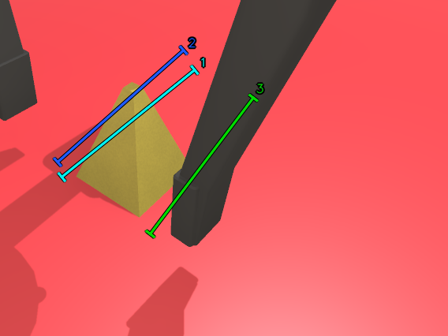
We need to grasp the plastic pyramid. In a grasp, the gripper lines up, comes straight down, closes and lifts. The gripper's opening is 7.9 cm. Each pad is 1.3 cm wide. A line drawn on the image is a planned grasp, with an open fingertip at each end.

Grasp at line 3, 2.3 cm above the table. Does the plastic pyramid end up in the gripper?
No.
